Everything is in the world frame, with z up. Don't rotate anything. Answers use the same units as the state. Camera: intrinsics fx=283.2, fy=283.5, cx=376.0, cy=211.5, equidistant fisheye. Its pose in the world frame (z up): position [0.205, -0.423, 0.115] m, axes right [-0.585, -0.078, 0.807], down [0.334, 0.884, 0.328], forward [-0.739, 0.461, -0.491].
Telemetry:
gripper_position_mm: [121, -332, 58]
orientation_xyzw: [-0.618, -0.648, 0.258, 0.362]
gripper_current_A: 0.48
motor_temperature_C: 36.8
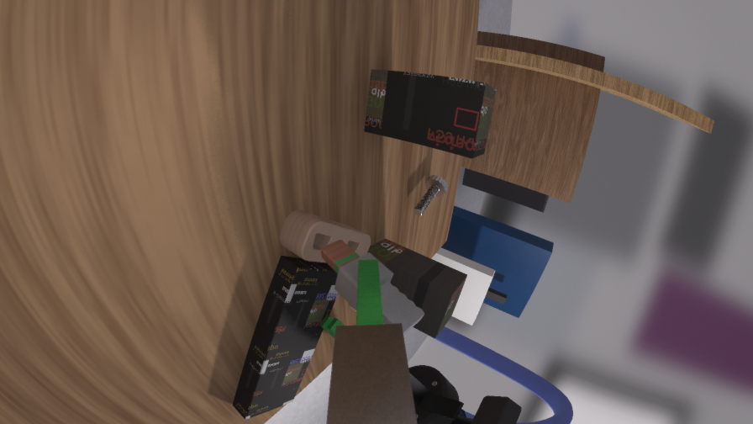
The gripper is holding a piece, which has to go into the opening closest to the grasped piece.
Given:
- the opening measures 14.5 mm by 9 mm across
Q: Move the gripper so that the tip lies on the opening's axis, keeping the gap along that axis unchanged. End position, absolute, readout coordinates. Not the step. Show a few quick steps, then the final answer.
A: Now at [121, -332, 58]
Move by [-5, 3, 0]
x: 121 - 5 = 116
y: -332 + 3 = -329
z: 58 + 0 = 58
So: [116, -329, 58]
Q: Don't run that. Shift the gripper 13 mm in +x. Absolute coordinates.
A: [134, -332, 58]
